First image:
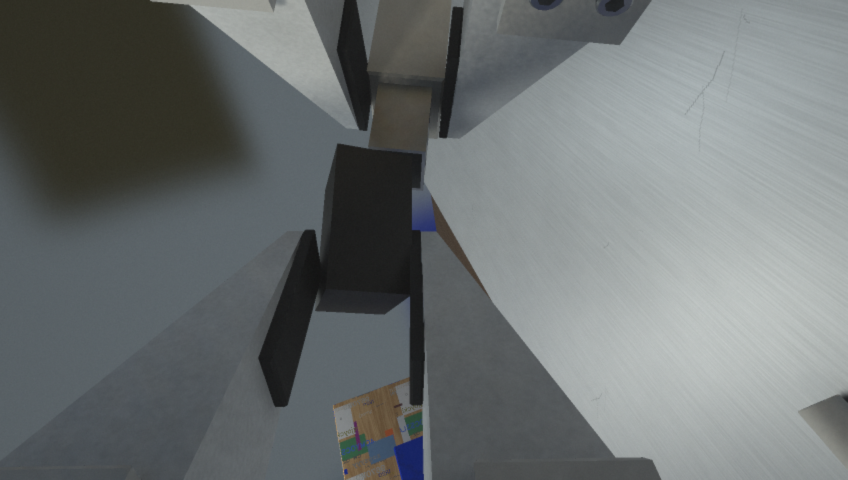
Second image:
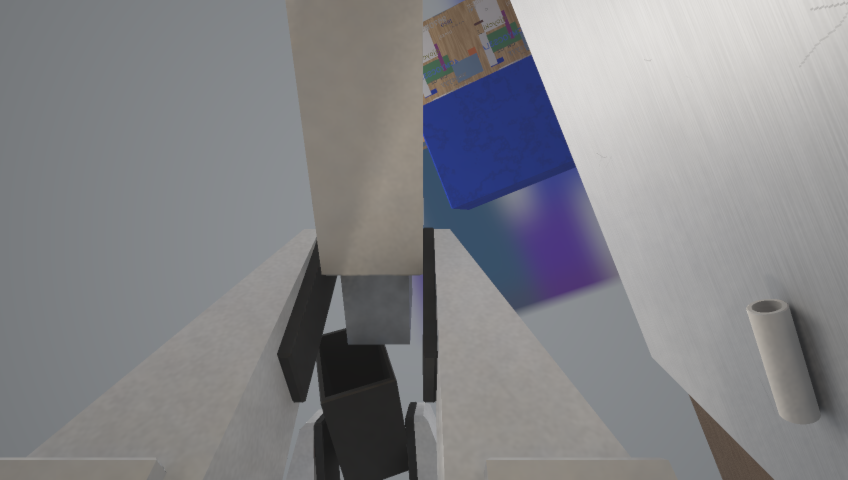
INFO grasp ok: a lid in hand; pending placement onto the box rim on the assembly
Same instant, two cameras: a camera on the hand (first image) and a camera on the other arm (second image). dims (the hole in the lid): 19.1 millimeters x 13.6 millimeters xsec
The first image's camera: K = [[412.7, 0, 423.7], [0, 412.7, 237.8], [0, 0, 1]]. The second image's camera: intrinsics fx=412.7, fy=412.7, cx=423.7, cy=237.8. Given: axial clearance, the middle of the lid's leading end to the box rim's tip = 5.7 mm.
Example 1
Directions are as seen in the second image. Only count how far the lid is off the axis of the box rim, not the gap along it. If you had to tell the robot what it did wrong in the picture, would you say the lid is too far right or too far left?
I'd say it's too far left.

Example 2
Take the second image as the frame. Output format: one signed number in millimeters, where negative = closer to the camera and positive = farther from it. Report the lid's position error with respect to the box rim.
-6

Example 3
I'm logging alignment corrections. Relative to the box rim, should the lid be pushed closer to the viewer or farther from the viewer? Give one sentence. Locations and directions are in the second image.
It should be pushed farther from the viewer.

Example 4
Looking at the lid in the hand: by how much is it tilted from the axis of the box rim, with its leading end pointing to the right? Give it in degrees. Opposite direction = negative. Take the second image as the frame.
-6

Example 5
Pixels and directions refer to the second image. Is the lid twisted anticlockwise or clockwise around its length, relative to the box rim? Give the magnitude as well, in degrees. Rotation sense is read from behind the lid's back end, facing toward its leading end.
Clockwise, 17 deg

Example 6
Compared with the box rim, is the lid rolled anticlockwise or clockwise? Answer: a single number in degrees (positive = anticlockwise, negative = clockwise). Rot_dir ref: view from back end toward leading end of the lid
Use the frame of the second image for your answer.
-17

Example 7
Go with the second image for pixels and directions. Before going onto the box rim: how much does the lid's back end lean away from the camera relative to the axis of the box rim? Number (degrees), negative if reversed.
0

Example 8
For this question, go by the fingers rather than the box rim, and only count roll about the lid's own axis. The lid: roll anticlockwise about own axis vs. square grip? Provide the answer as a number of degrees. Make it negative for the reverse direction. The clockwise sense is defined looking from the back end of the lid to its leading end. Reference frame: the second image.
-17
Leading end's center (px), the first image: [365, 173]
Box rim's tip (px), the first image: [397, 170]
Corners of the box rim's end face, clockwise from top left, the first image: [368, 146], [425, 151], [423, 190], [374, 186]
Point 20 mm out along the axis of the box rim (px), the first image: [388, 245]
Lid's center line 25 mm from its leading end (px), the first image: [360, 279]
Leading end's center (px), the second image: [351, 356]
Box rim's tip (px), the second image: [382, 316]
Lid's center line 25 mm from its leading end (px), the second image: [369, 429]
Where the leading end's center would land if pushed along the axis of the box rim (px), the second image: [349, 336]
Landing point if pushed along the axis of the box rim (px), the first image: [368, 152]
